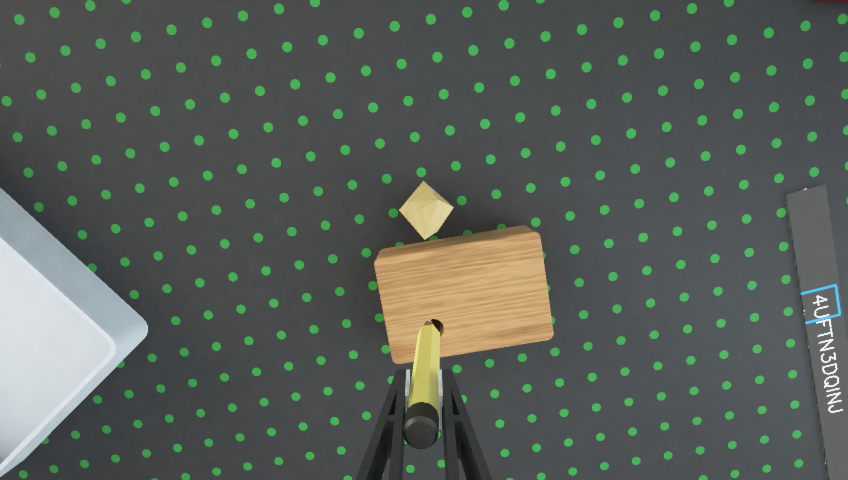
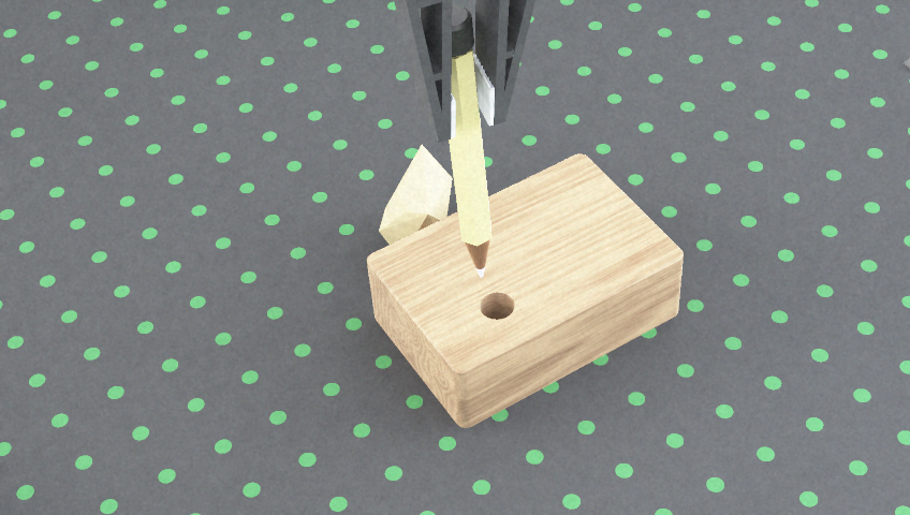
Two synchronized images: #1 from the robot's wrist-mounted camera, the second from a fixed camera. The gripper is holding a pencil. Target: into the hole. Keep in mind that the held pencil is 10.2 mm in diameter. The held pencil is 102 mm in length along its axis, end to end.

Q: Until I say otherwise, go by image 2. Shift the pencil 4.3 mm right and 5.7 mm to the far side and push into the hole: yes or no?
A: No. That move goes the wrong way. Swing the pencil's back end 2.1° right, pivoting on its leading end. Shift the pencil 4.3 mm right and 5.7 mm to the near side. Then push it straight in.
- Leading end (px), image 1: (429, 321)
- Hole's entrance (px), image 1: (433, 329)
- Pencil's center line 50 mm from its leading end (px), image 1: (426, 361)
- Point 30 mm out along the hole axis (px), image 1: (434, 351)
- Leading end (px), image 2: (481, 276)
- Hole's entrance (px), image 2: (497, 305)
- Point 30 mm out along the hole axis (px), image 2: (493, 239)
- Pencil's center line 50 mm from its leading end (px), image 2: (467, 159)
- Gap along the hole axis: 7.6 mm
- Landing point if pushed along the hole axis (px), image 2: (482, 292)
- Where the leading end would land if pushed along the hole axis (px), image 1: (429, 316)
